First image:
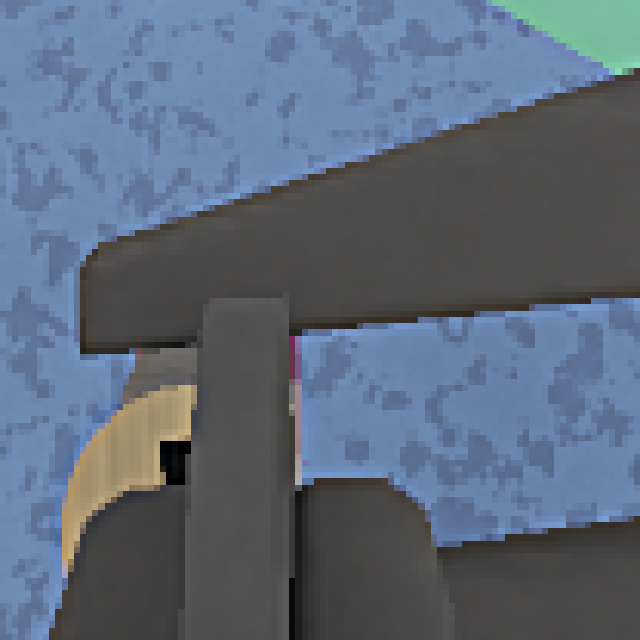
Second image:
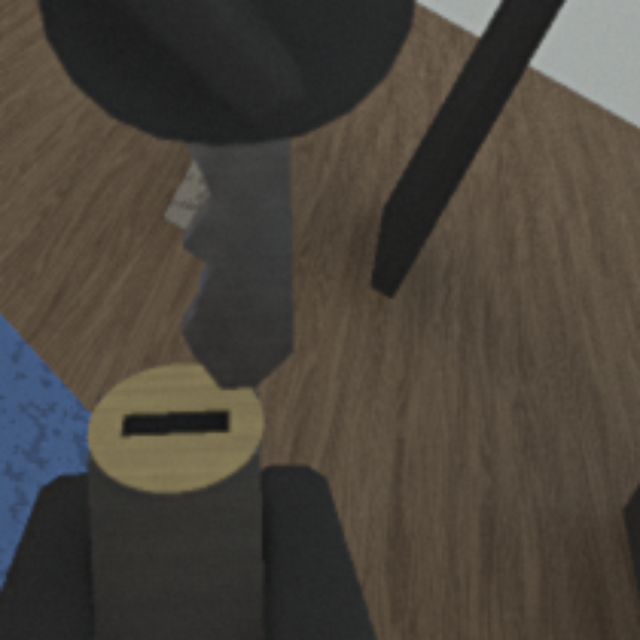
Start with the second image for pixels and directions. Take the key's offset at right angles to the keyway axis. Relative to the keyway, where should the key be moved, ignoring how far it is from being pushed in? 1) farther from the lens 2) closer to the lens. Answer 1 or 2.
1
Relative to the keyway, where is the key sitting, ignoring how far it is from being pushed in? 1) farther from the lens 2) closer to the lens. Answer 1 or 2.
2
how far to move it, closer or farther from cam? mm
farther, 6.4 mm
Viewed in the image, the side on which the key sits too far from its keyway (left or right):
Right
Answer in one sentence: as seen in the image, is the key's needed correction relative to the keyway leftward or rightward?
Its needed correction is leftward.
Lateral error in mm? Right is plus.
5.1 mm
